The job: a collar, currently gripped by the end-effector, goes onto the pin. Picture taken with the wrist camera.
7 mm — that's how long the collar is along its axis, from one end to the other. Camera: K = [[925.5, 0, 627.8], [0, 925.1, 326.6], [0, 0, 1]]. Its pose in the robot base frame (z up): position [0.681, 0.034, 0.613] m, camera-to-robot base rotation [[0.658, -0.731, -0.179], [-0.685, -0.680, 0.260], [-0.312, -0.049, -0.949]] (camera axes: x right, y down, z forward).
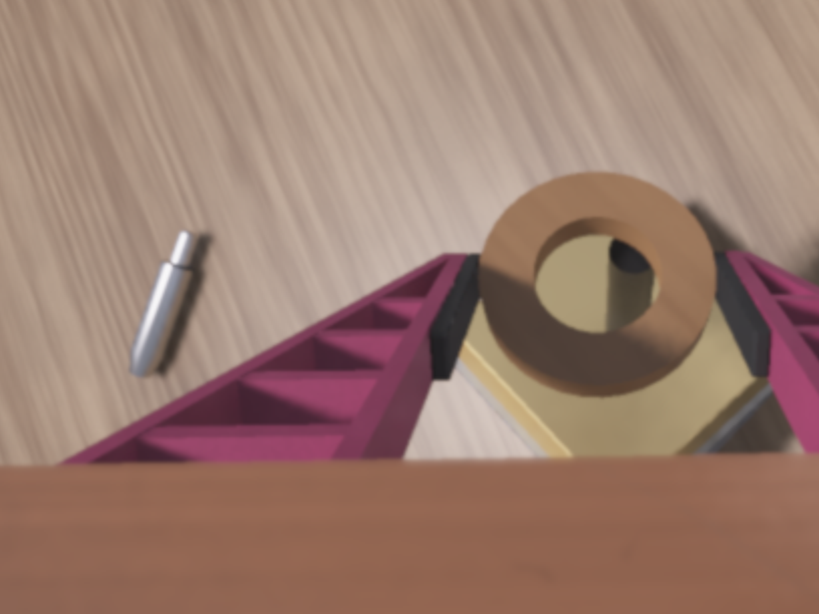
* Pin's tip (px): (633, 251)
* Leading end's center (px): (597, 289)
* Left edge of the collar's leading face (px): (483, 282)
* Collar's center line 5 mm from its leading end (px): (597, 277)
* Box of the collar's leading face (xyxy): [482, 191, 710, 397]
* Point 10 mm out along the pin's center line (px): (636, 224)
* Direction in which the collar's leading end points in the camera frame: [-0.04, 0.39, 0.92]
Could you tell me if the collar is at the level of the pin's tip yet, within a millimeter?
No
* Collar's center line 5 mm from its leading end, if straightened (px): (597, 277)
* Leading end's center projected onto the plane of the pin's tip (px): (597, 305)
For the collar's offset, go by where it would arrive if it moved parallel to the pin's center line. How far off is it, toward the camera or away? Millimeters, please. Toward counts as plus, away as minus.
+11.3 mm
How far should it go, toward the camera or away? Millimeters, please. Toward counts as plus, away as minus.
-11.3 mm
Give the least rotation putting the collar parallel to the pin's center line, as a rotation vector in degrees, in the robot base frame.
[0, 0, 0]
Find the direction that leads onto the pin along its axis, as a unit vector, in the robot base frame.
[-0.48, 0.00, -0.88]
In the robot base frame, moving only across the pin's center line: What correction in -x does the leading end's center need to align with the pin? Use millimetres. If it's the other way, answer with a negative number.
-10.8
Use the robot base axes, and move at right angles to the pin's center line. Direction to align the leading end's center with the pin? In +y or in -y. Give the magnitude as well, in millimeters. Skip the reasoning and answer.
3.6 mm +y
